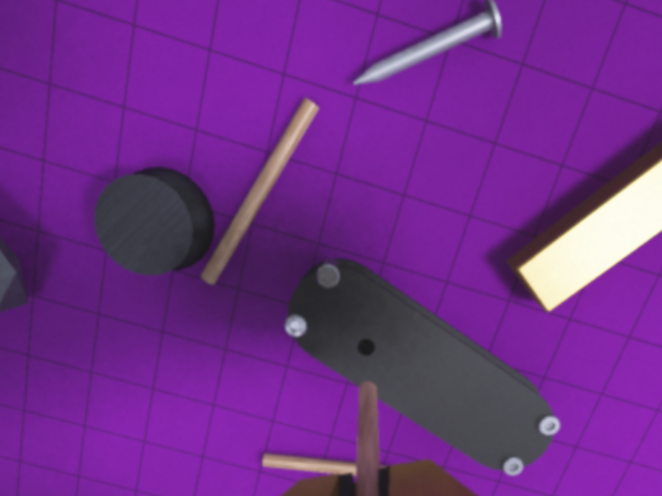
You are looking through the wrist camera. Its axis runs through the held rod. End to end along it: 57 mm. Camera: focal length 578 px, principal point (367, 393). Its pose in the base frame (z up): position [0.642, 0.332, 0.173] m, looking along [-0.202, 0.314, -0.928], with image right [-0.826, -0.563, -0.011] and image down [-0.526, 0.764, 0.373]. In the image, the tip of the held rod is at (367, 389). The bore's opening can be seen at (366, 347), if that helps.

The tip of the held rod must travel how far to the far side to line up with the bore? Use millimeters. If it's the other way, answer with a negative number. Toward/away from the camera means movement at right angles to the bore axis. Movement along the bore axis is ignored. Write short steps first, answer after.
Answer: Tip at (367, 389), bore at (366, 347)
Gap along the axis ≈ 25.6 mm
Pushed straight in, it lands at (368, 357)
Its miss has a component of 9.6 px to the far side
Scale that way ≈ 3.34 px/mm
Offset = 9.6 / 3.34 = 2.9 mm
Answer: -2.9
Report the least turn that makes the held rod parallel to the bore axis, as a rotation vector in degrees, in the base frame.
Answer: [1, 1, 0]
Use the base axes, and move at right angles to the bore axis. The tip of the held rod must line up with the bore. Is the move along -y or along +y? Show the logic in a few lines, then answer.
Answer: Move right ≈ -0.8 mm, along [-0.84, -0.54, 0.00]
Move to the far side ≈ -2.9 mm, along [-0.54, 0.84, 0.00]
y: -0.8 × -0.54 + -2.9 × 0.84 = -2.0 mm
Answer: -y
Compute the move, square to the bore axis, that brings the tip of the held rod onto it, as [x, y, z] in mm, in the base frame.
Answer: [2.2, -2.0, 0.0]
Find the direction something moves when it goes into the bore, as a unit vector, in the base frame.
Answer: [0.00, 0.00, -1.00]
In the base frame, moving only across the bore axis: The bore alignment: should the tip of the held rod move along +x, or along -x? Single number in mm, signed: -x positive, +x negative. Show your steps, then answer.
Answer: Move right ≈ -0.8 mm, along [-0.84, -0.54, 0.00]
Move to the far side ≈ -2.9 mm, along [-0.54, 0.84, 0.00]
x: -0.8 × -0.84 + -2.9 × -0.54 = 2.2 mm
Answer: -2.2
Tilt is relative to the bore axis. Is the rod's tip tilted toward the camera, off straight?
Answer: Yes.
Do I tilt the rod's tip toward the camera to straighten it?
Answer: No.
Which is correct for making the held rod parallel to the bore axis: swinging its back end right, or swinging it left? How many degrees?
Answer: 1 deg left
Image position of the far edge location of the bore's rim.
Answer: (365, 355)
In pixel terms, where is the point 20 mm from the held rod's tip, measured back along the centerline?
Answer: (367, 426)
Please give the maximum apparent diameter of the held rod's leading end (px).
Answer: 18
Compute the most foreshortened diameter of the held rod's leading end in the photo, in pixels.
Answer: 17
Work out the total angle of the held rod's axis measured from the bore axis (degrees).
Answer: 2
